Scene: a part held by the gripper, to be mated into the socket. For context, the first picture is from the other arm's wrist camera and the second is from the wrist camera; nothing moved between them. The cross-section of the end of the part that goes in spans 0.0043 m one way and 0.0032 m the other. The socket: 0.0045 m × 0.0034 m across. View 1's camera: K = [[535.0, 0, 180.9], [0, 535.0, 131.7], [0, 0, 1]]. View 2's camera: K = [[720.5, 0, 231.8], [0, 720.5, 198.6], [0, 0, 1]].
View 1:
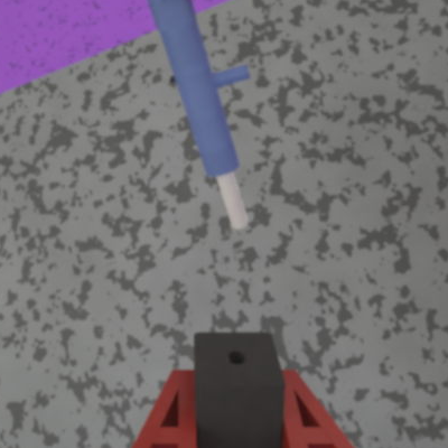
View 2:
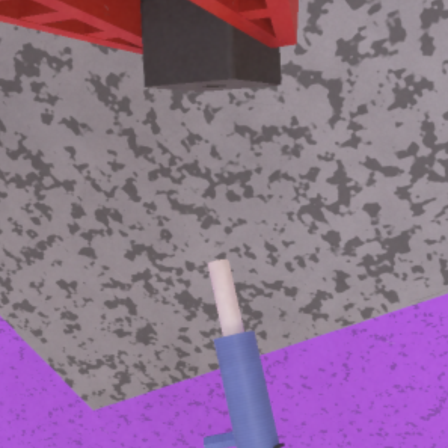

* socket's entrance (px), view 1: [236, 357]
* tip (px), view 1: [240, 222]
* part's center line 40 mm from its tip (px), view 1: [178, 26]
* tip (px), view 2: [218, 261]
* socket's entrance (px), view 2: [214, 86]
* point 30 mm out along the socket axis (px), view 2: [222, 260]
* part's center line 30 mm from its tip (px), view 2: [256, 440]
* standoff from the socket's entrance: 30.0 mm
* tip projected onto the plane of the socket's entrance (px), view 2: [210, 85]
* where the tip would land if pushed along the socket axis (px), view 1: [236, 361]
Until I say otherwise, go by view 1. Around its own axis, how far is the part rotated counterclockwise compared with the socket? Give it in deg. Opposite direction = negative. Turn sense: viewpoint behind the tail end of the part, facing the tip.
-5
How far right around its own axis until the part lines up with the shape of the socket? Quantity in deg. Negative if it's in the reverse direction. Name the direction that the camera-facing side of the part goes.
+5
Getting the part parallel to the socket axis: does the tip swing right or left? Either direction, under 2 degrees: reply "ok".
left
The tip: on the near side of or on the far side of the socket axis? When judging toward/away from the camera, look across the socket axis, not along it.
near side
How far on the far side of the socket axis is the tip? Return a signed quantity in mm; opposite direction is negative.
-1.4
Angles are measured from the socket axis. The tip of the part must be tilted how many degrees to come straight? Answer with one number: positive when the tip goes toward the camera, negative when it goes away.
+12°
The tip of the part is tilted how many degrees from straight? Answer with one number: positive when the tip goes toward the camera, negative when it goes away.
-12°
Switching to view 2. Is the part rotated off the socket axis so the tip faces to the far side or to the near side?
far side
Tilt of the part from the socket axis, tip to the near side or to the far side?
far side
